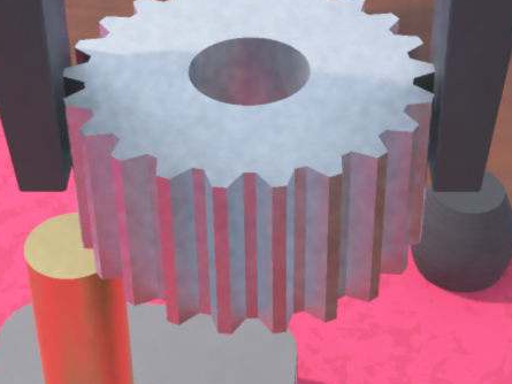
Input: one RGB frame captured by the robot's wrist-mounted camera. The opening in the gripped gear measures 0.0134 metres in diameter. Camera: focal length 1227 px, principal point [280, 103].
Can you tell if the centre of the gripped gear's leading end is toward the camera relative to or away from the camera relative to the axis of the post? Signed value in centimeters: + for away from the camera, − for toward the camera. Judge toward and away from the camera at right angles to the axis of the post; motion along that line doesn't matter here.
-0.61
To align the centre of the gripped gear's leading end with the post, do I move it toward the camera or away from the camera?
away
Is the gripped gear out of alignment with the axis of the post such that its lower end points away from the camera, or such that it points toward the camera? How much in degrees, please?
1.0° toward
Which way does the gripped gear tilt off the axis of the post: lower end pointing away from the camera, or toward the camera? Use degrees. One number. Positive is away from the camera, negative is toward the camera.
-1.0
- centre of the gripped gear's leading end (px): [251, 209]
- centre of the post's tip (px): [72, 244]
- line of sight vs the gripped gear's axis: 49.4°
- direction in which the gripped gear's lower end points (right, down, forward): [0.00, 0.81, 0.58]
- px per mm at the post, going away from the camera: 5.4
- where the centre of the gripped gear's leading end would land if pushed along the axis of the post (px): [252, 265]
